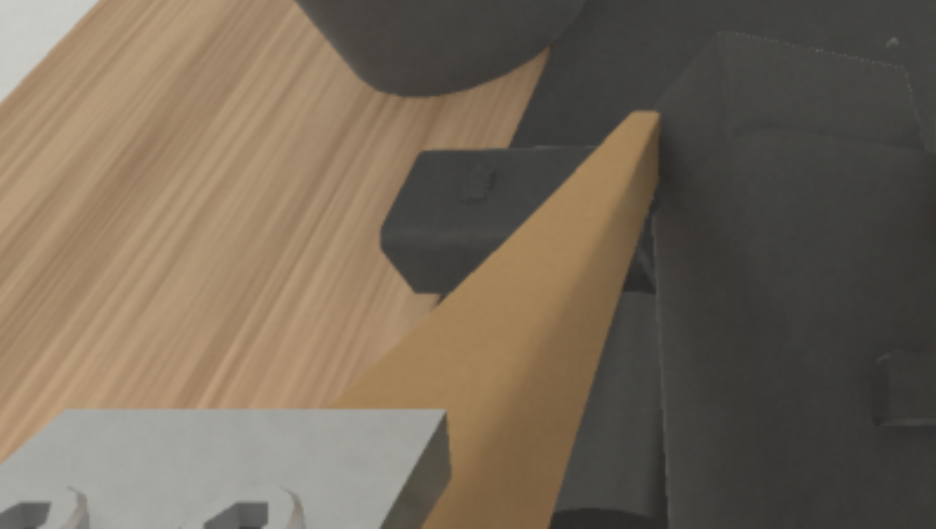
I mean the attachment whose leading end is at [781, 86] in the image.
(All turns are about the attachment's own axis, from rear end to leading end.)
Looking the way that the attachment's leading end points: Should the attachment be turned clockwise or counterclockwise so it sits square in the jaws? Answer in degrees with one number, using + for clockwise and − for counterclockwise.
-31
